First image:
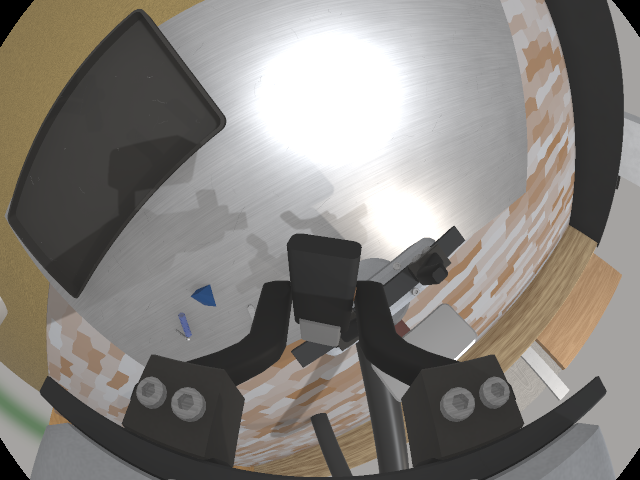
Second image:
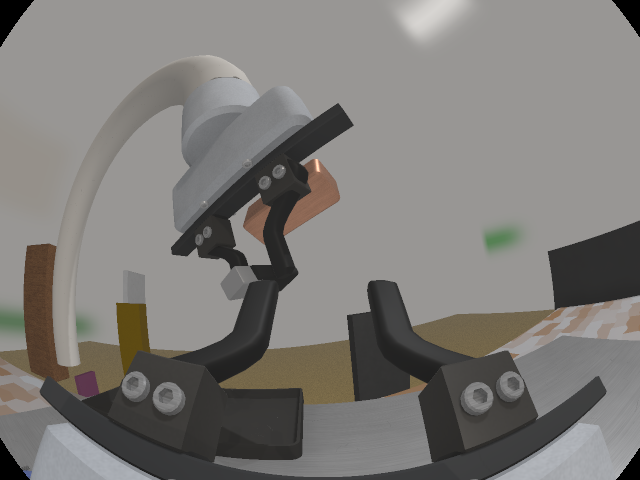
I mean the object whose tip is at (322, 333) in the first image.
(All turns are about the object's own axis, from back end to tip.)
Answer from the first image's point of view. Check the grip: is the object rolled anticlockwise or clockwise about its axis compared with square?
Clockwise

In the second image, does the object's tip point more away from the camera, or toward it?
Toward

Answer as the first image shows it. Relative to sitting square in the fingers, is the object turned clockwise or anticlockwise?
Clockwise

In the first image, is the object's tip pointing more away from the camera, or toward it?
Away
